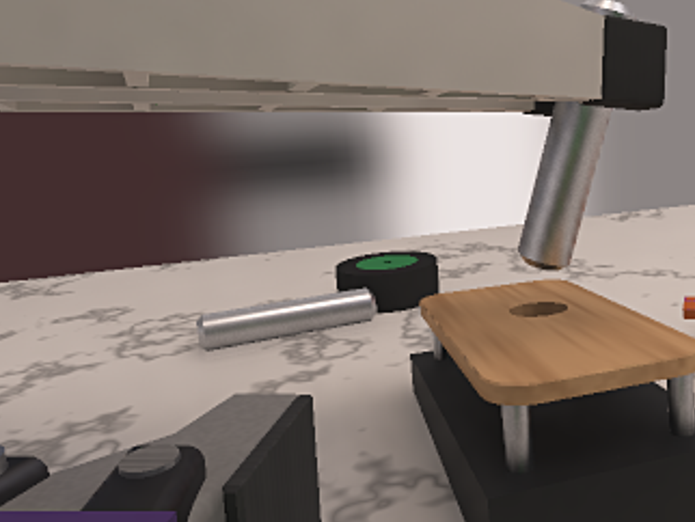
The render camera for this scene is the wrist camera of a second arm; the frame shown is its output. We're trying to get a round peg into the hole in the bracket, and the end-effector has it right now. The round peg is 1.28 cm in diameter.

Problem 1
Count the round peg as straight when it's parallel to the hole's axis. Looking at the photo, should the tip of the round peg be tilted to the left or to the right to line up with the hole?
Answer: To the right.

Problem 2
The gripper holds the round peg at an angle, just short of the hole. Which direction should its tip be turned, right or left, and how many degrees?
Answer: Right, 18 degrees

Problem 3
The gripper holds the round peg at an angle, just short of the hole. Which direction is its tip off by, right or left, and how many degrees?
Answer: Left, 18 degrees

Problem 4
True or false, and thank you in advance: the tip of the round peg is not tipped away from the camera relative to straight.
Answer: False

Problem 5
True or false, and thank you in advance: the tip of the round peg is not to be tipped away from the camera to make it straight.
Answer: True

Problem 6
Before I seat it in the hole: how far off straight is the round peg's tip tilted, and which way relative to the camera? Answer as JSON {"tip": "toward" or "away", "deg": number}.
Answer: {"tip": "away", "deg": 6}

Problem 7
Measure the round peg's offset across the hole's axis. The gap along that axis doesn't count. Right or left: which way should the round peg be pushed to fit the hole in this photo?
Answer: It should be pushed to the left.

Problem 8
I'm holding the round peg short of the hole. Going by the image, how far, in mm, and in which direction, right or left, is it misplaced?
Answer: 1.6 mm, right

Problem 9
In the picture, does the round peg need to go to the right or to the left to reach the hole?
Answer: It needs to go to the left.
